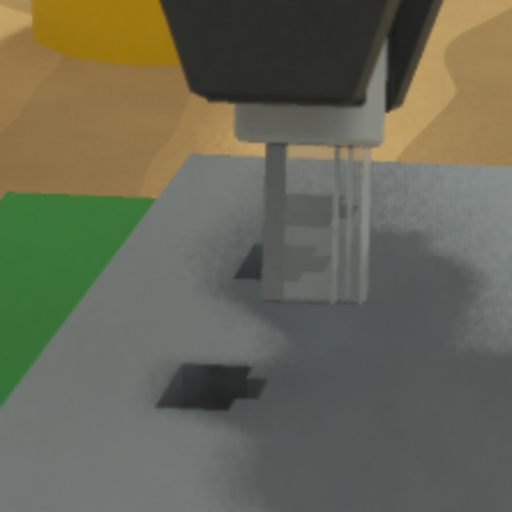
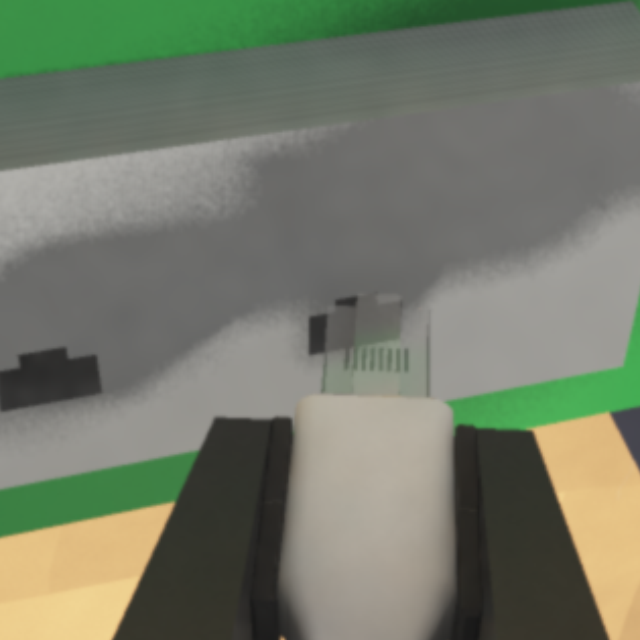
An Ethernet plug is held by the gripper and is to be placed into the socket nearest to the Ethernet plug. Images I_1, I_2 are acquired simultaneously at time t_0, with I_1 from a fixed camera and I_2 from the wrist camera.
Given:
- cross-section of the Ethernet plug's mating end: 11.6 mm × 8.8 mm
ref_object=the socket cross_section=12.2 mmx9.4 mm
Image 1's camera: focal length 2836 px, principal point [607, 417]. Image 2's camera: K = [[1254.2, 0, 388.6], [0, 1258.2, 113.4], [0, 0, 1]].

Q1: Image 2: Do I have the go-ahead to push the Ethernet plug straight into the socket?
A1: Not yet. Tilt the Ethernet plug's rear end 16 degrees to the right and 4 degrees away from the viewer, pivoting on its leading end. Shift the Ethernet plug 2.7 mm to the left and 9.9 mm away from the viewer. Then push it straight in.
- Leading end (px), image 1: [306, 301]
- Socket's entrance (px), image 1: [204, 386]
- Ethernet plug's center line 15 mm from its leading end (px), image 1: [310, 144]
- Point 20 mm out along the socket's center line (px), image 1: [197, 190]
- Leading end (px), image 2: [378, 325]
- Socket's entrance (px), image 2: [355, 328]
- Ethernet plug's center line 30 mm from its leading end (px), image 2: [368, 555]
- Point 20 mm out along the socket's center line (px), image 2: [398, 454]
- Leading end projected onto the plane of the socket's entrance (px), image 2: [358, 270]
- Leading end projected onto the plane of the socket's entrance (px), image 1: [308, 391]
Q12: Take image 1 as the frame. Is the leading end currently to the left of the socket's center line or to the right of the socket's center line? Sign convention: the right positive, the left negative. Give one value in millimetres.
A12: 10.0
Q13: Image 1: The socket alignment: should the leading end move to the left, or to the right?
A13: Left
